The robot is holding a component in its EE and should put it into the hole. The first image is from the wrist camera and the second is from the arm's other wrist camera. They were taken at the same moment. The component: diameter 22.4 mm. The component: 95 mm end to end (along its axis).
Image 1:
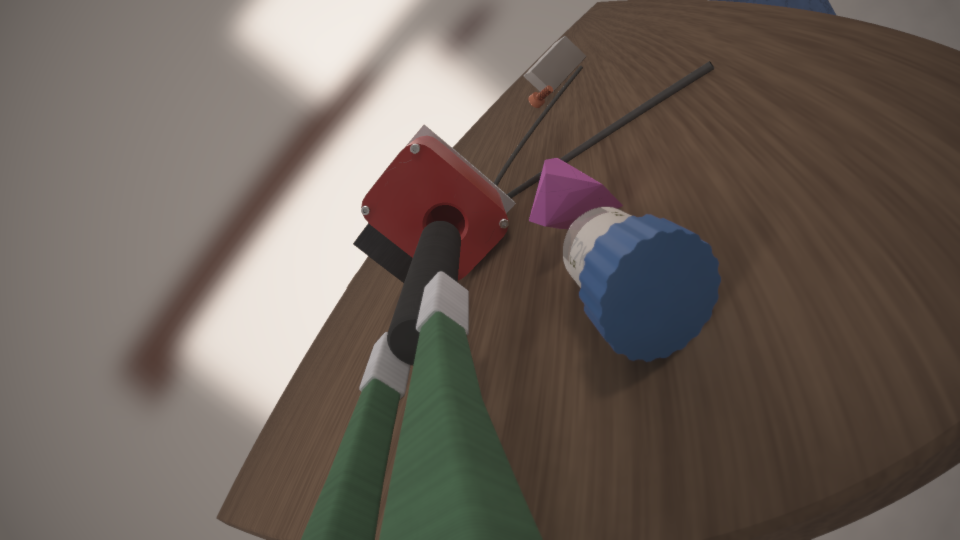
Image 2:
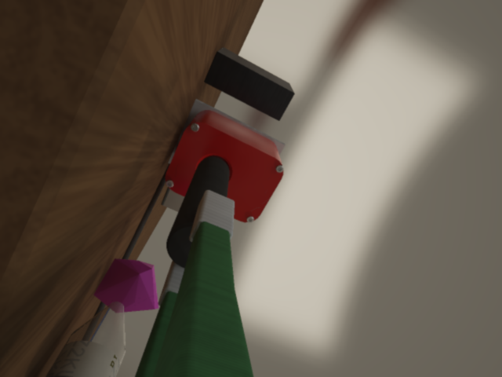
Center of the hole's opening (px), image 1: (445, 224)
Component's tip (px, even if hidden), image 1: (440, 239)
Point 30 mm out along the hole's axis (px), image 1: (442, 243)
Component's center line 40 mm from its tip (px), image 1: (433, 271)
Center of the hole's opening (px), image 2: (213, 171)
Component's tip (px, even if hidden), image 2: (213, 172)
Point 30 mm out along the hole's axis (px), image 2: (209, 187)
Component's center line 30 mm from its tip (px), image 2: (208, 188)
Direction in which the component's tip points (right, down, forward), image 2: [-0.02, -0.36, 0.93]
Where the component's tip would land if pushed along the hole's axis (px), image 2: (214, 165)
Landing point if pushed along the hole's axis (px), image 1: (442, 231)
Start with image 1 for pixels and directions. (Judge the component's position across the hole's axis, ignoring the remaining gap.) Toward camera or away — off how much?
4 mm away from the camera.
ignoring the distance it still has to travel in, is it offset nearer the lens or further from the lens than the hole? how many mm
further from the lens, 4 mm
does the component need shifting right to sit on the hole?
yes
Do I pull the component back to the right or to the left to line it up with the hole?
right
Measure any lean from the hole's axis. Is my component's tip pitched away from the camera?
No.
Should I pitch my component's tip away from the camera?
Yes.
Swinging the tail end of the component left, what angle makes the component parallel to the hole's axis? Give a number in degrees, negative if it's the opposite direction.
-1
